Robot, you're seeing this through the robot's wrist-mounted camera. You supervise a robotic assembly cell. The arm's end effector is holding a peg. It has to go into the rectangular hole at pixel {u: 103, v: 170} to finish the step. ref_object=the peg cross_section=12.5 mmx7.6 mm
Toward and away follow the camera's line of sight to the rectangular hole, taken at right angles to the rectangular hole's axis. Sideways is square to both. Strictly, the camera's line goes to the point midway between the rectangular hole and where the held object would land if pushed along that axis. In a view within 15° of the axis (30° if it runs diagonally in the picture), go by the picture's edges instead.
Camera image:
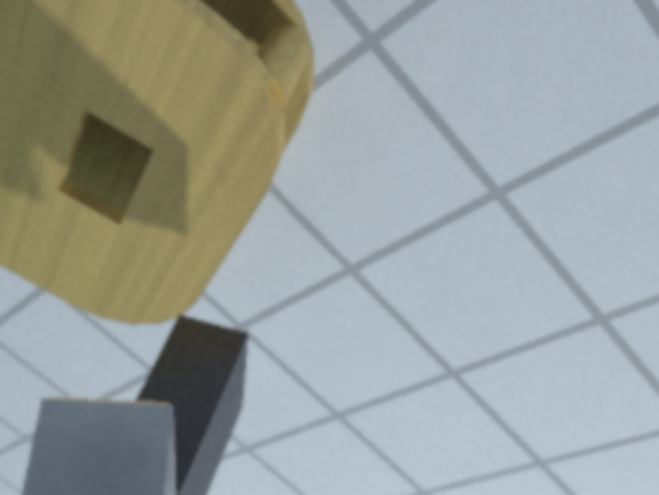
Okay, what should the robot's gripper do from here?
Roll the peg 22 degrees clockwise, as seen from its back end. Move the peg 20.5 mm left and 1.5 mm to the near side. Then push it straight in.

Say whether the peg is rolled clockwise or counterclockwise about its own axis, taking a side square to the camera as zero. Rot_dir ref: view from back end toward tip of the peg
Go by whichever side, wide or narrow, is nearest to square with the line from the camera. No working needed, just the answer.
counterclockwise
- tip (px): x=212, y=362
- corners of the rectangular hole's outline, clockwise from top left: x=84, y=109, x=154, y=150, x=119, y=225, x=57, y=189
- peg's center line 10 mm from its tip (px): x=180, y=433
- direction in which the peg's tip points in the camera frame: [0.30, -0.75, 0.59]
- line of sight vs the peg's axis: 52 degrees
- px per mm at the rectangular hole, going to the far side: 6.3

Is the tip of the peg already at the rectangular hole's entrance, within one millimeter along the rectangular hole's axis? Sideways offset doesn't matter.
no
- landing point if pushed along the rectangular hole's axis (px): x=254, y=270
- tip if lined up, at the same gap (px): x=44, y=259
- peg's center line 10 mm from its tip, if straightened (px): x=180, y=434
